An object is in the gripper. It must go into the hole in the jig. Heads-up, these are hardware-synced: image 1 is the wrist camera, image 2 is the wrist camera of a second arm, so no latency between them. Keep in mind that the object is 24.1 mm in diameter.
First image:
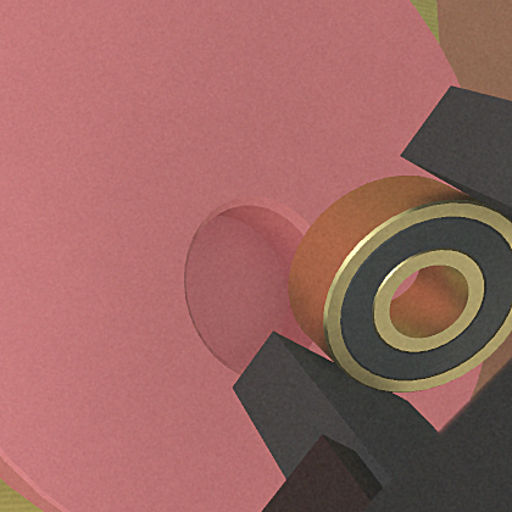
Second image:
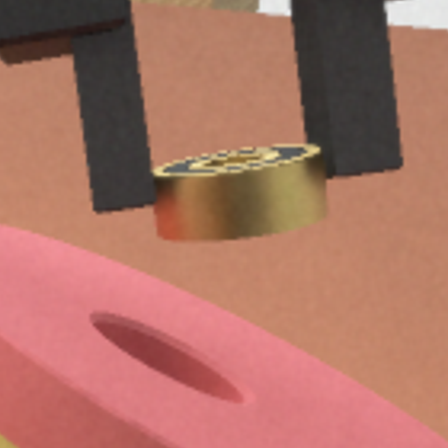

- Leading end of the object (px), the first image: x=384, y=269
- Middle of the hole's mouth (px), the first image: x=262, y=287
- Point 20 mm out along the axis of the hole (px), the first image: x=371, y=269
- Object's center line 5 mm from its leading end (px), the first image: x=407, y=286
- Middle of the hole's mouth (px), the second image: x=171, y=356
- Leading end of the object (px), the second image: x=241, y=223
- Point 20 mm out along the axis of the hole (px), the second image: x=236, y=236
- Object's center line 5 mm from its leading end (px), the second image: x=237, y=189
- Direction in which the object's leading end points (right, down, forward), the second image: [0.16, 0.96, 0.22]
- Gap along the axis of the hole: 22.0 mm
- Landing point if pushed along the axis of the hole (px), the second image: x=170, y=355
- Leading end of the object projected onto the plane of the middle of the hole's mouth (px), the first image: x=262, y=288
